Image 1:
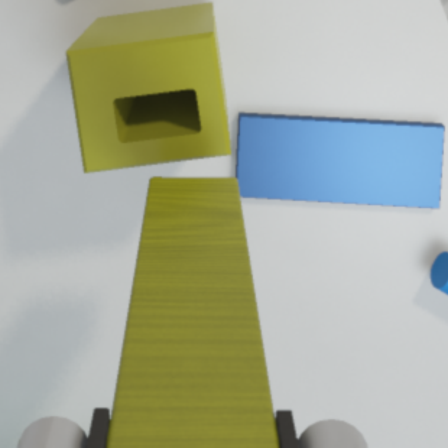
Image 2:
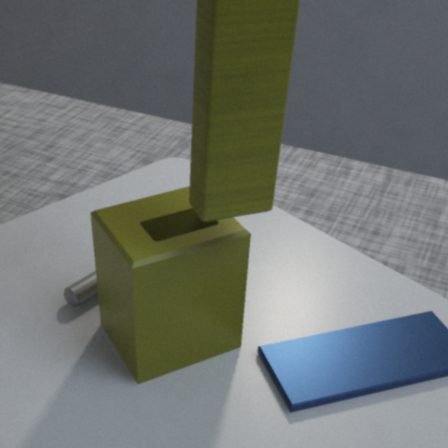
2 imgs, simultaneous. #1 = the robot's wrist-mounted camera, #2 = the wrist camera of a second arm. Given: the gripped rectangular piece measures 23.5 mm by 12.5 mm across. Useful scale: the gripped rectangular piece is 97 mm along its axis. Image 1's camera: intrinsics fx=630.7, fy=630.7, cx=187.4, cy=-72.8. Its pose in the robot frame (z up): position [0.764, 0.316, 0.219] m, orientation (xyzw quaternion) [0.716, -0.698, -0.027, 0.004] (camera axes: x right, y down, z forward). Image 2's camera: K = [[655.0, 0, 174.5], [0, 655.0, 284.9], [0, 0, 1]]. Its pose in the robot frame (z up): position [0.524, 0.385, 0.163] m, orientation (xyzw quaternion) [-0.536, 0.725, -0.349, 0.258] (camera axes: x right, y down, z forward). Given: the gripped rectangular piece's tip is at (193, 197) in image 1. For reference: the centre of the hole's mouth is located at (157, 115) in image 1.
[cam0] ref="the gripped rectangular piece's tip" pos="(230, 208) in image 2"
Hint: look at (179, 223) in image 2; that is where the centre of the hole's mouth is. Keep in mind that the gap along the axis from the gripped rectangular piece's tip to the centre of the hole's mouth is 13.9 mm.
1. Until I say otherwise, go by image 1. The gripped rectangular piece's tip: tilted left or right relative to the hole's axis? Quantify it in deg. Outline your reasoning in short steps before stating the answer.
Tip at (193, 197)
50 mm back along its center line: (193, 323)
If it were straight, that would be at (186, 324)
The difference has a component of 6.1 px right
At about 5.36 px/mm, that's 6.1 / 5.36 = 1.1 mm
Its rear end leans asin(1.1 / 50) = 1° that way, so its tip points left
Final answer: left, 1 degree

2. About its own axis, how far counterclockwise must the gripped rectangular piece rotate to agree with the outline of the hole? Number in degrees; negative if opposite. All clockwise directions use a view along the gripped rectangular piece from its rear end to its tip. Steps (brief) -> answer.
Across its tip, its midline runs from (153, 197) to (233, 198)
Matched to the hole, that would run from (154, 203) to (232, 192)
So it's rolled about 8° clockwise
Final answer: 8

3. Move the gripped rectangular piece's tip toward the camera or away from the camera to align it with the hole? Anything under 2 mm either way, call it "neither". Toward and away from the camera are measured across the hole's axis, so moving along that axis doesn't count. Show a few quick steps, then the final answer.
Image 1: tip at (193, 197), hole at (157, 115)
Image 2: tip at (230, 208), hole at (179, 223)
Let g be the gap along the axis, d the offset away from image 1's camera, and s the offset to the right in image 1
s ≈ 12.9 mm
In image 1 it looks 18.1 mm out along the axis: 0.34 g + 0.94 d - 0.1 s = 18.1
In image 2 it looks 4.6 mm out along the axis: 0.84 g - 0.54 d + 0.11 s = 4.6
Solving: g = 13.8 mm, d = 15.6 mm
Final answer: toward

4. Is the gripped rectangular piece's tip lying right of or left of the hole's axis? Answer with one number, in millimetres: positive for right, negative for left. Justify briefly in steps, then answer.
Tip at (193, 197), hole at (157, 115)
Gap along the axis ≈ 13.9 mm
Pushed straight in, it lands at (194, 175)
Its miss has a component of 45.0 px right
Scale that way ≈ 3.48 px/mm
Offset = 45.0 / 3.48 = 12.9 mm
Final answer: 12.9
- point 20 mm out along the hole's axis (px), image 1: (150, 142)
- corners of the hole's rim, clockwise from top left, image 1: (112, 98), (195, 87), (202, 133), (118, 143)
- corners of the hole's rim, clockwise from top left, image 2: (138, 222), (201, 205), (220, 224), (155, 242)
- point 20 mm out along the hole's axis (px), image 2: (179, 170)
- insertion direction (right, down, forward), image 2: [0.00, 0.78, 0.62]
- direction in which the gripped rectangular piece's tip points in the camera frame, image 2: [-0.02, 0.79, 0.62]
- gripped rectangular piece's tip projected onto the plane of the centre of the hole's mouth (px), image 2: (227, 245)
